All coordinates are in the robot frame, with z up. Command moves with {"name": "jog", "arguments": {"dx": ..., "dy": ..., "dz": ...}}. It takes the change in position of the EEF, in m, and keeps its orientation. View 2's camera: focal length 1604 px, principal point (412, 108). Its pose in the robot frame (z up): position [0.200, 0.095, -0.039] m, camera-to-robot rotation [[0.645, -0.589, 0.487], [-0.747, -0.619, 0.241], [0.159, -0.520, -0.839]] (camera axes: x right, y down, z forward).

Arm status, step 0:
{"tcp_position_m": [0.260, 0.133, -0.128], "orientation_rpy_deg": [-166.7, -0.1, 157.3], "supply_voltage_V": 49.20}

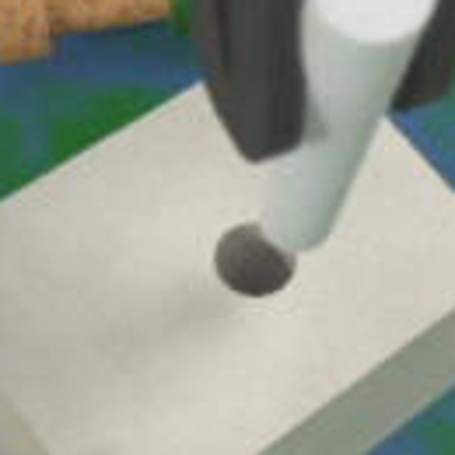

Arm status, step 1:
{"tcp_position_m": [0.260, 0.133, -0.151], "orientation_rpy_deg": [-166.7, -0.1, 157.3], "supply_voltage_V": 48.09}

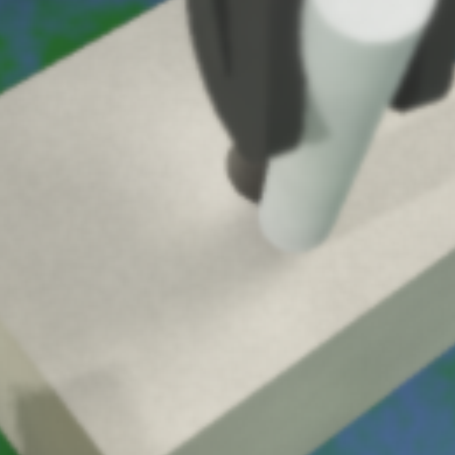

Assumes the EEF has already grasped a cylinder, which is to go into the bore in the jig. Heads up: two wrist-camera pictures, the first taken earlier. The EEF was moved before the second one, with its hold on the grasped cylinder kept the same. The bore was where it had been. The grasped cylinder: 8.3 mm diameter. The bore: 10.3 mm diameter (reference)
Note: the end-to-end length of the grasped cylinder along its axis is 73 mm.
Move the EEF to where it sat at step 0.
{"name": "jog", "arguments": {"dx": 0.000, "dy": 0.000, "dz": 0.023}}
